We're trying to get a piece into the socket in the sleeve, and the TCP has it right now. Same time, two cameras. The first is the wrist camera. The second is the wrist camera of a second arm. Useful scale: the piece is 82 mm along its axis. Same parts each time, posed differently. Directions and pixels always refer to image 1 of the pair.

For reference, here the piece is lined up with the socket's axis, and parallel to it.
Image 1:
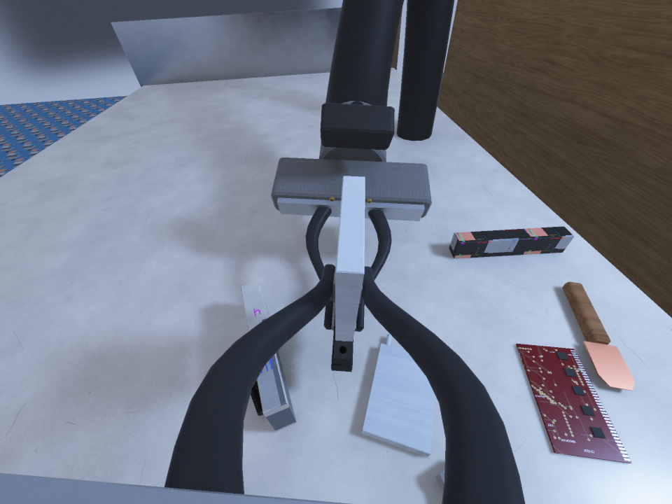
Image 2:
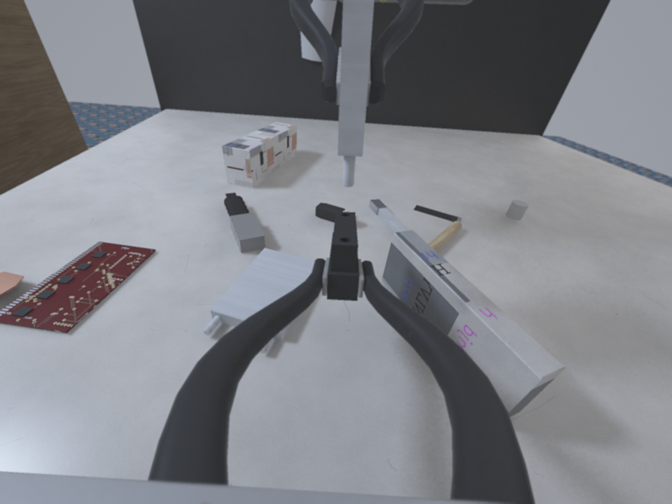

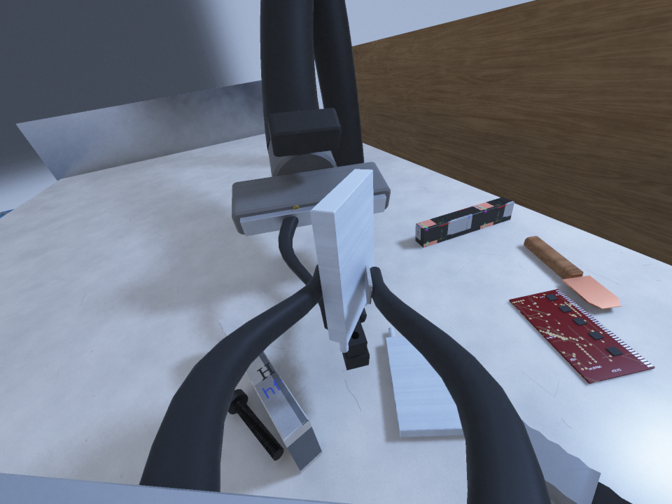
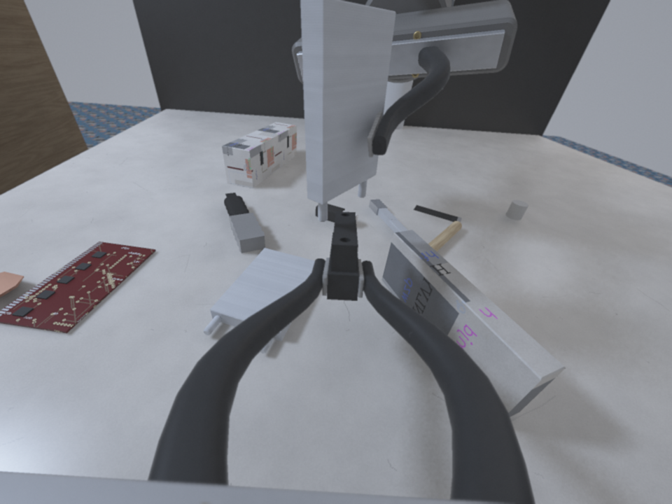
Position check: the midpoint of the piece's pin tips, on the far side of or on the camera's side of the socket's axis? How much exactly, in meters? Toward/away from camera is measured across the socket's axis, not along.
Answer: 0.0134 m to the camera's side
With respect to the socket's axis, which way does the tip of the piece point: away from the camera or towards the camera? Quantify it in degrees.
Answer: 11 deg towards
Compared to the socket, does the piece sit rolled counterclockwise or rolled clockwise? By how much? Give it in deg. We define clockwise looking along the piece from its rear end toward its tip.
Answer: 35 deg clockwise
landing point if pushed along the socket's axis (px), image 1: [355, 329]

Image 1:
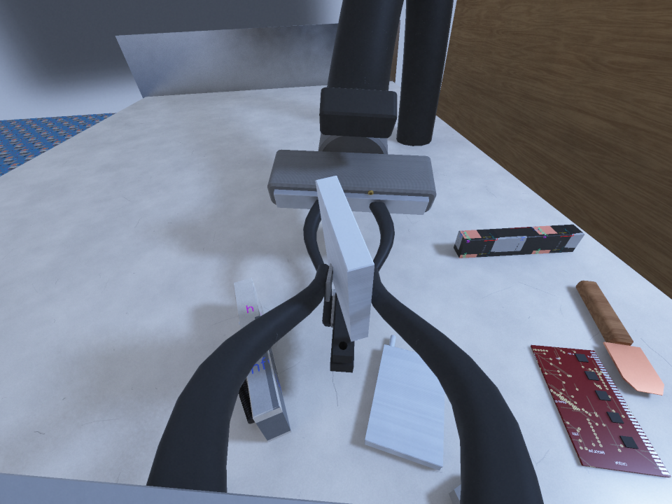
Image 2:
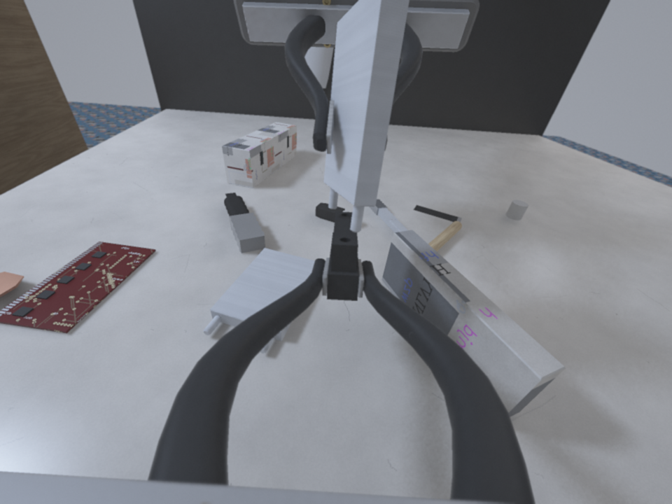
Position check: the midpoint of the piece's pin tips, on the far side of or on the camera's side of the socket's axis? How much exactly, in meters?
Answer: 0.0029 m to the far side
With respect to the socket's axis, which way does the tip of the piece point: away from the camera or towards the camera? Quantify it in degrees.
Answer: 3 deg away
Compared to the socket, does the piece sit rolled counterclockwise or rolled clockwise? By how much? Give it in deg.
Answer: 19 deg counterclockwise
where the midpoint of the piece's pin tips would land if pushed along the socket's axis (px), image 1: [347, 312]

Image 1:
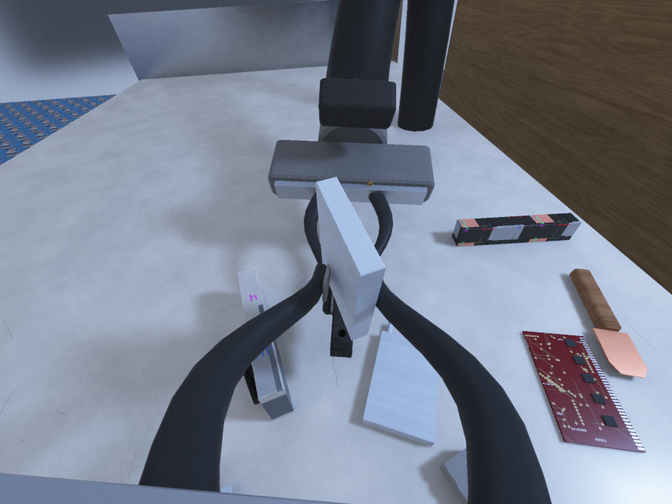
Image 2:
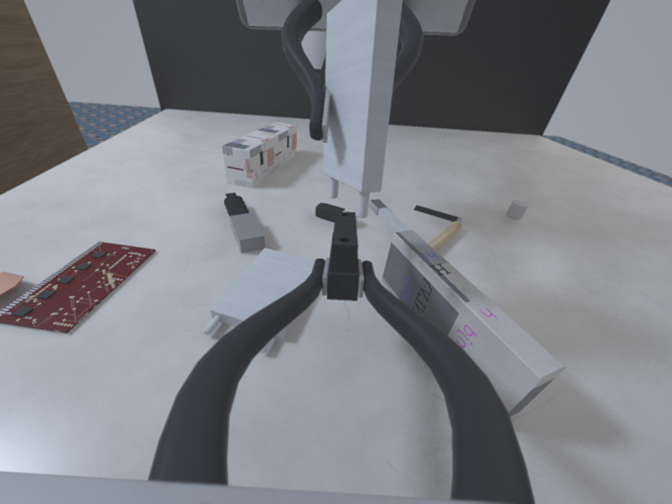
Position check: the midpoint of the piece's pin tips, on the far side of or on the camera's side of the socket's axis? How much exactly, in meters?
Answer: 0.0050 m to the camera's side
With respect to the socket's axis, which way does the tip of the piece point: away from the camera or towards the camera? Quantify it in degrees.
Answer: 1 deg away
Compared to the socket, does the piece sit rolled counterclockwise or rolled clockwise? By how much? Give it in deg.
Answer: 24 deg counterclockwise
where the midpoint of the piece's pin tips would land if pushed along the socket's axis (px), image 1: [342, 313]
